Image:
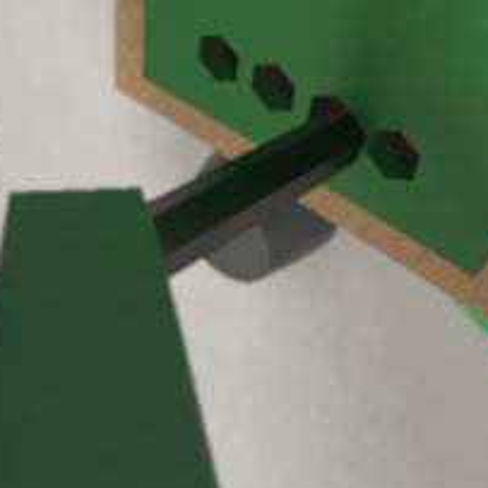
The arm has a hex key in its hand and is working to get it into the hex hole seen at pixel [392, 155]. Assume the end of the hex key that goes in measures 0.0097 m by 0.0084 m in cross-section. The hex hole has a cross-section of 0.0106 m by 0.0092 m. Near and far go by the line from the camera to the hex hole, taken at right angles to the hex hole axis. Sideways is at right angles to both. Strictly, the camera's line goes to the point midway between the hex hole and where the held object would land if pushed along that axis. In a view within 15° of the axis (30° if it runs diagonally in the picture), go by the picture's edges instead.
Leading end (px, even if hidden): (343,135)
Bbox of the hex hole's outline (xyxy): [367, 129, 419, 181]
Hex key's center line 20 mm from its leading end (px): (277,172)
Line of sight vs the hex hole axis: 44°
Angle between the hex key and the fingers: 50°
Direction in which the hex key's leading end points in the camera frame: [0.69, -0.28, 0.66]
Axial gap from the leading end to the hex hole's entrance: 1.2 mm
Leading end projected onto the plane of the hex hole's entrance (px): (346,132)
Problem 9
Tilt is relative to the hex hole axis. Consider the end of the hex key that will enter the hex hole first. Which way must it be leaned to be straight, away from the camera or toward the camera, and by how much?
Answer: Toward the camera, 13°
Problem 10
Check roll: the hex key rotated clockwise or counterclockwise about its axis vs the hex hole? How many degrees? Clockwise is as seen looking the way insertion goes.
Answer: Clockwise, 2°
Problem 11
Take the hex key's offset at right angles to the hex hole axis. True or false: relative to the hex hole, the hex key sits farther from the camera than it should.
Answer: True
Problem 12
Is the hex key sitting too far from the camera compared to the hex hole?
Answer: Yes
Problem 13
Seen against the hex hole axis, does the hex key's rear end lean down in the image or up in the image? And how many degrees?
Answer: Up, 5°
